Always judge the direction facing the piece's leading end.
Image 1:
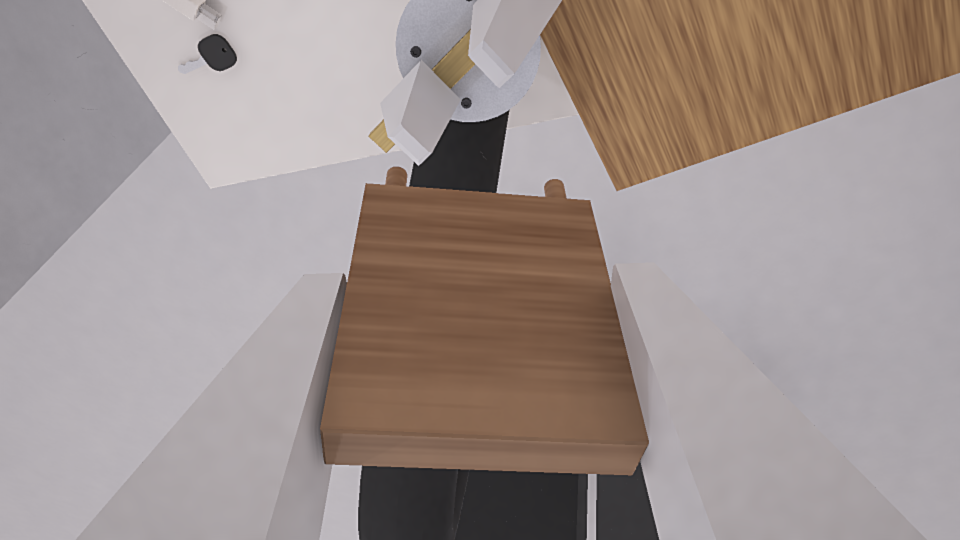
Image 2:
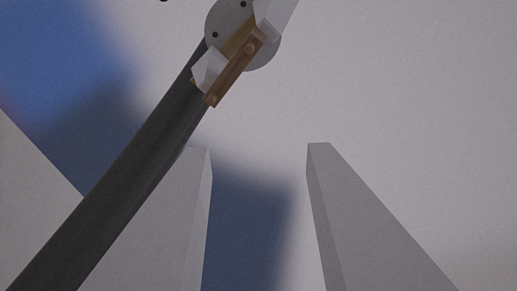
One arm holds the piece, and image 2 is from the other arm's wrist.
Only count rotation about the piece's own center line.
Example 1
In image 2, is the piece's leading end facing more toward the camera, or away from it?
toward

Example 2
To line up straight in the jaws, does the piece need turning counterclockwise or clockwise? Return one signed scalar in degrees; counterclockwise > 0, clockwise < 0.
-8

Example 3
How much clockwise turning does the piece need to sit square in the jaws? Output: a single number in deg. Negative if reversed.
8
